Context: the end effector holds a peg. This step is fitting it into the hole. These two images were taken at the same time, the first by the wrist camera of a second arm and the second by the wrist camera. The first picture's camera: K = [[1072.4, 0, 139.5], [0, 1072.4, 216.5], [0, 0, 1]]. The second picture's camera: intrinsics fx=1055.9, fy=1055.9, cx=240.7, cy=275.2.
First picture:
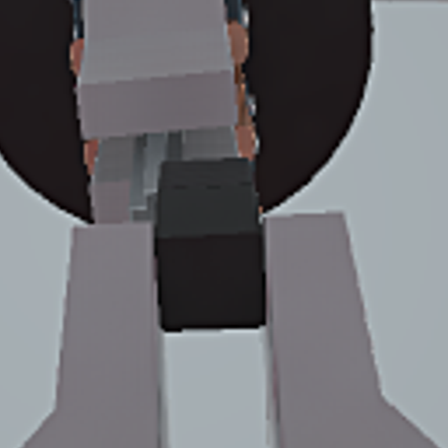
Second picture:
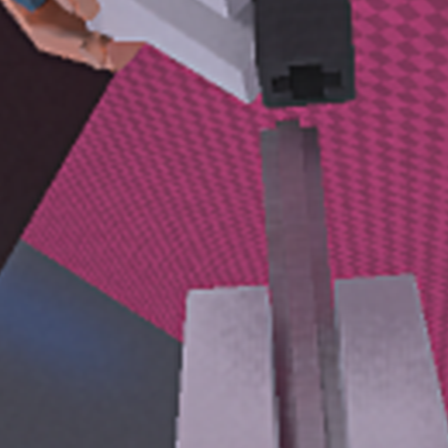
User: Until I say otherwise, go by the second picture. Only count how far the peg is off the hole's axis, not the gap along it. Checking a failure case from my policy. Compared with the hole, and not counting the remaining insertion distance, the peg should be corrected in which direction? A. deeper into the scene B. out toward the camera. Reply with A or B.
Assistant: B

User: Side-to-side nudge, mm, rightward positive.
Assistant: 2.5 mm

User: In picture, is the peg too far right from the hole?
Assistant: No
